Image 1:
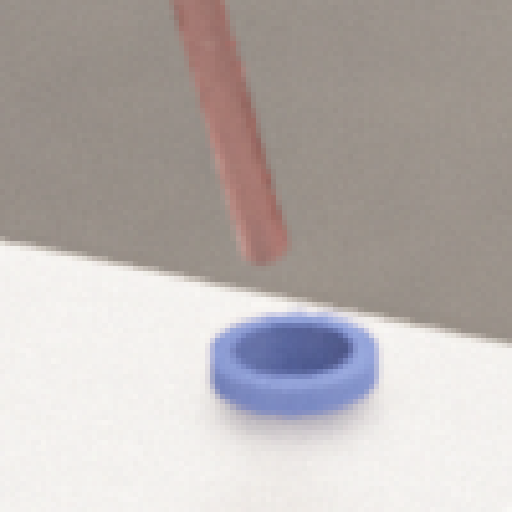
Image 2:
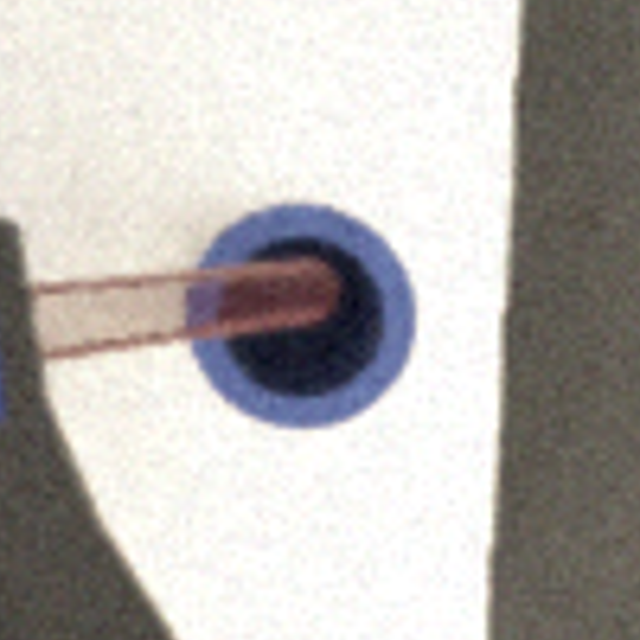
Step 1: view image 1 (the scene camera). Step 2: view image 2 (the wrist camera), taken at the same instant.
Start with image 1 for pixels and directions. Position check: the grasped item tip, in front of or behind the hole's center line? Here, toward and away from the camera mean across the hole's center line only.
Behind
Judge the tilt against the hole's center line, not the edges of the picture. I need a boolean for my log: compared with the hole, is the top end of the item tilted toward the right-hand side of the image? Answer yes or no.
no
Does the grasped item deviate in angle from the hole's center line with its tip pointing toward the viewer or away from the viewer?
Away
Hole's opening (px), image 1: [293, 349]
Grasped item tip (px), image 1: [265, 248]
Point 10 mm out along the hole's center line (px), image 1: [290, 275]
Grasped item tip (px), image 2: [307, 291]
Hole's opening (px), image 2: [301, 317]
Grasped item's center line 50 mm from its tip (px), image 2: [77, 318]
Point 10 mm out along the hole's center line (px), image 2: [305, 325]
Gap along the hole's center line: 13.0 mm
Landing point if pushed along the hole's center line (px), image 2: [301, 282]
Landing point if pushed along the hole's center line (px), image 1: [269, 344]
